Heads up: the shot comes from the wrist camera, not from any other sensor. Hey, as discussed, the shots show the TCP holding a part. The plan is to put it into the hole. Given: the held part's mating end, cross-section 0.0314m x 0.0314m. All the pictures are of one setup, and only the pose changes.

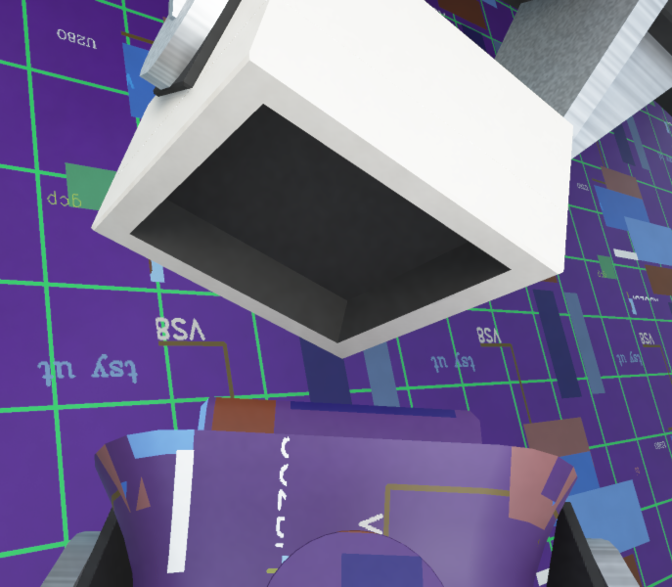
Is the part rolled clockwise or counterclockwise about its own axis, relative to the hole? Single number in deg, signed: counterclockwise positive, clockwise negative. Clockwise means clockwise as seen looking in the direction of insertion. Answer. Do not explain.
+32
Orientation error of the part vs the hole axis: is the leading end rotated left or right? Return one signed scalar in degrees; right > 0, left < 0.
-10

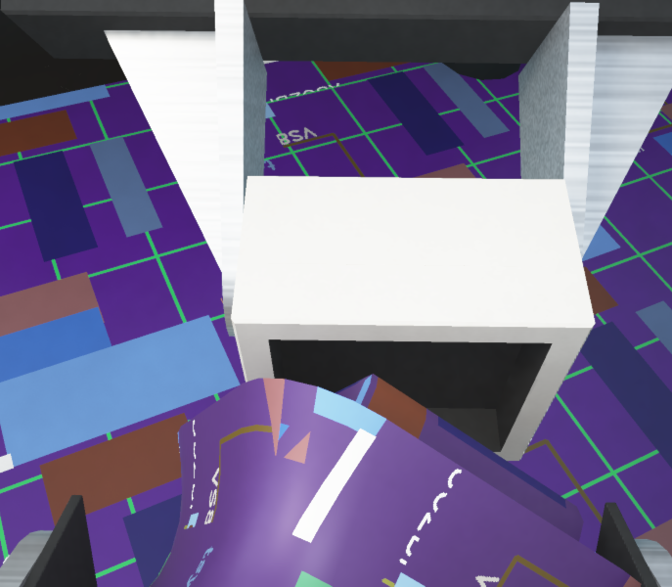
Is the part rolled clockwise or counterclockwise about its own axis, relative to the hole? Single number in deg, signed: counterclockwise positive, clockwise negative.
-29
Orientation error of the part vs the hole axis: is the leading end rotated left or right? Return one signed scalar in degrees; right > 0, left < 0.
+22

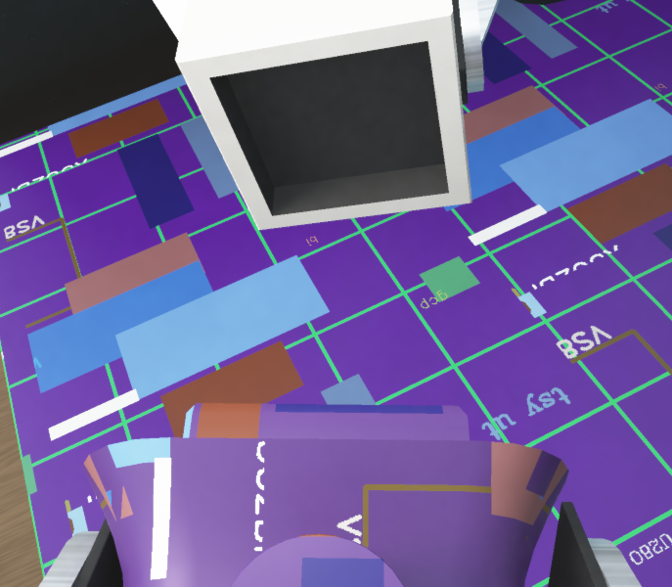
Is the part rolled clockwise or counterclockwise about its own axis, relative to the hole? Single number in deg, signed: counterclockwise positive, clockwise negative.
-12
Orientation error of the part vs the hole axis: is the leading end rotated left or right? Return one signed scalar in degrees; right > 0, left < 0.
0
